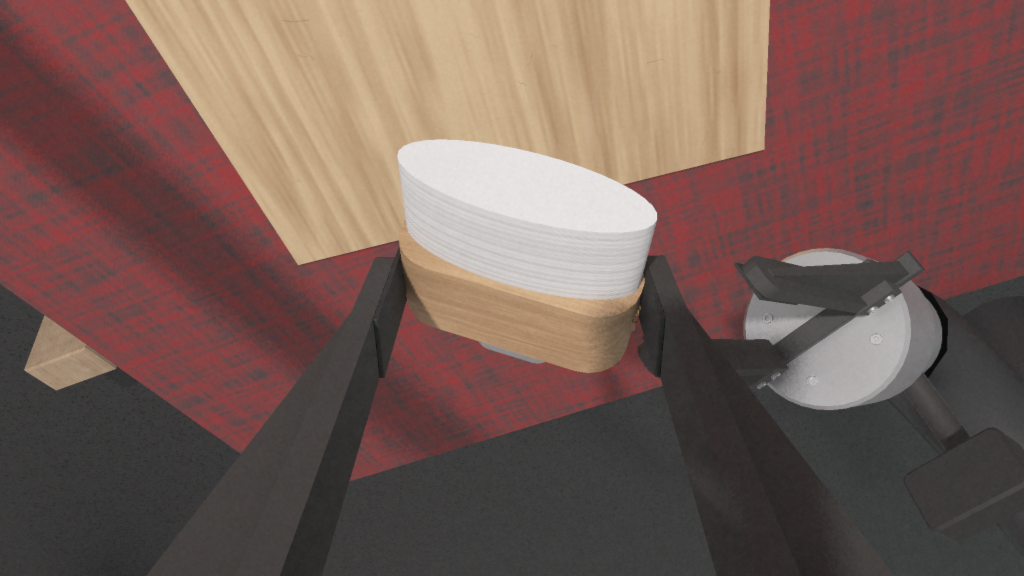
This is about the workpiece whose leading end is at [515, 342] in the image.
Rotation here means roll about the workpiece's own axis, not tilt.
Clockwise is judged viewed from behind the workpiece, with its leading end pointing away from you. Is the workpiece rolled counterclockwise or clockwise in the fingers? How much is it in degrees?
19° clockwise
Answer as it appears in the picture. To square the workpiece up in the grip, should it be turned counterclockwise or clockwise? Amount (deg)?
19° counterclockwise
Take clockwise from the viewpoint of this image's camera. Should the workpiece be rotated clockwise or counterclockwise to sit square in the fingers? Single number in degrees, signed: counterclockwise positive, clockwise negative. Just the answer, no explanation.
19
